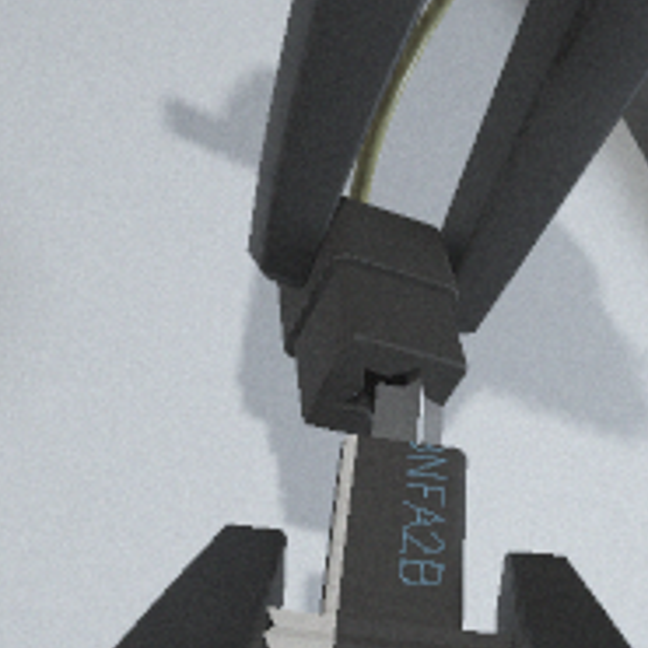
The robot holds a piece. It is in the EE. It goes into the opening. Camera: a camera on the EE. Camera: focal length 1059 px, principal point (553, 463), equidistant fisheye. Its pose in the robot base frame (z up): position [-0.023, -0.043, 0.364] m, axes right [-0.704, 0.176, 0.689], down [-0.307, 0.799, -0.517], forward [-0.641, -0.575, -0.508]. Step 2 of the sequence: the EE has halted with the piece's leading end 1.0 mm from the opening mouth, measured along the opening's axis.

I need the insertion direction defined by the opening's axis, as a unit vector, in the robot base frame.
[0.00, -0.99, -0.10]
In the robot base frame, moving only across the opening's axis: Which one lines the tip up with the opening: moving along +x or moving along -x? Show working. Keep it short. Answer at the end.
Move right ≈ -2.6 mm, along [-0.70, -0.07, 0.71]
Move farther from the camera ≈ -0.8 mm, along [-0.71, 0.07, -0.70]
x: -2.6 × -0.7 + -0.8 × -0.71 = 2.4 mm
Answer: +x
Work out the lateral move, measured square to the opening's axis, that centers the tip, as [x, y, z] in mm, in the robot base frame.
[2.4, 0.1, -1.2]
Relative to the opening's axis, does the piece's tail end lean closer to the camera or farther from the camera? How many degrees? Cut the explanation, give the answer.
closer, 2°
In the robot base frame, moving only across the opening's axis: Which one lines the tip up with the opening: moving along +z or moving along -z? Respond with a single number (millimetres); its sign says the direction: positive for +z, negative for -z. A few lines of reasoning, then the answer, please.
Move right ≈ -2.6 mm, along [-0.70, -0.07, 0.71]
Move farther from the camera ≈ -0.8 mm, along [-0.71, 0.07, -0.70]
z: -2.6 × 0.71 + -0.8 × -0.7 = -1.3 mm
Answer: -1.3
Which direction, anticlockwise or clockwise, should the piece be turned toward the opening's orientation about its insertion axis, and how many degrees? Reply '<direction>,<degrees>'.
clockwise,20
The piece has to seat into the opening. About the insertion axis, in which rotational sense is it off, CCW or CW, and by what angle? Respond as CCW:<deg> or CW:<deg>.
CCW:20
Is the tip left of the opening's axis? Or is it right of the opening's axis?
right
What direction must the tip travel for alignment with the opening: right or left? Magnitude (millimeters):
left, 2.6 mm
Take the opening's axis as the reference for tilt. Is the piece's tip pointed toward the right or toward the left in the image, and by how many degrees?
Toward the right, 12°
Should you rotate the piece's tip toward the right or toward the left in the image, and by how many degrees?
Toward the left, 12°
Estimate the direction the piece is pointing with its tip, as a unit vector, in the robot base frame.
[-0.18, -0.98, 0.02]
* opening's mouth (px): (385, 396)
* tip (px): (405, 402)
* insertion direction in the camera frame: [-0.25, -0.74, 0.62]
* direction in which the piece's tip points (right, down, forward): [-0.03, -0.74, 0.67]
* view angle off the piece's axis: 45°
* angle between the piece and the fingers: 25°
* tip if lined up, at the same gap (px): (386, 402)
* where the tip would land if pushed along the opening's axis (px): (404, 396)
